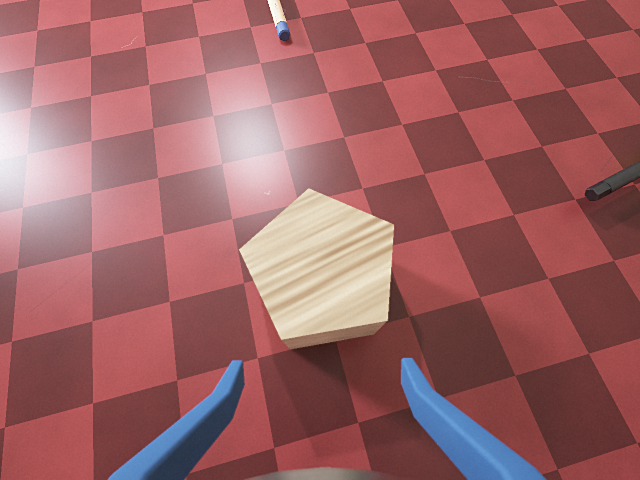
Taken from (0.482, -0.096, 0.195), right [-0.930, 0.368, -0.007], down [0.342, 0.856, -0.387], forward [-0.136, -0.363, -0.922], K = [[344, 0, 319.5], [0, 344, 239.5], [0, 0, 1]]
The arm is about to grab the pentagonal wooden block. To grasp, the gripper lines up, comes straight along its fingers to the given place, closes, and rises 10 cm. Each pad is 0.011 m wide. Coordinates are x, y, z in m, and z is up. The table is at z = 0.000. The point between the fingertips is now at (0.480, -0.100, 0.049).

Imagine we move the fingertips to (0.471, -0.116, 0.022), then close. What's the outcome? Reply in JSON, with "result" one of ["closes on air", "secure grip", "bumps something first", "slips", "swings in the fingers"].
{"result": "secure grip"}

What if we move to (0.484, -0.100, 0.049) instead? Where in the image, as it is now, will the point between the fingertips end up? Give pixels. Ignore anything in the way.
(312, 376)

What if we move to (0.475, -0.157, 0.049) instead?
(287, 243)
